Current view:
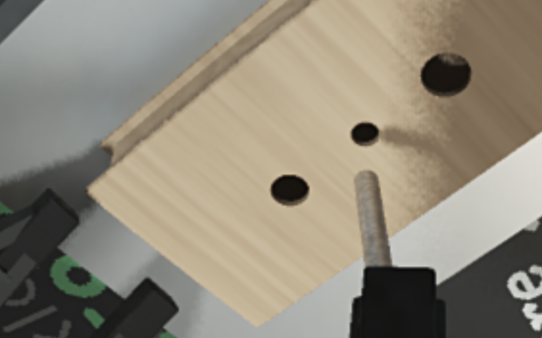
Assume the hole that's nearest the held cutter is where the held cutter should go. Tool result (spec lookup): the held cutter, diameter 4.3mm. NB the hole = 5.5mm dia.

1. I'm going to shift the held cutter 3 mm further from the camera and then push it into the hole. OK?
Not yet. Tilt the held cutter's back end 2.8° to the left, pivoting on its leading end. Then make that move, and push it straight in.
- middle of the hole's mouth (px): (365, 134)
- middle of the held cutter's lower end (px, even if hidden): (366, 179)
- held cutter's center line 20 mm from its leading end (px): (376, 252)
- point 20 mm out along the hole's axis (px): (368, 199)
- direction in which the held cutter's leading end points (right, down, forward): [-0.14, -0.50, 0.85]

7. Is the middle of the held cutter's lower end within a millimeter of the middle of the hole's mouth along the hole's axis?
no
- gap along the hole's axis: 18 mm
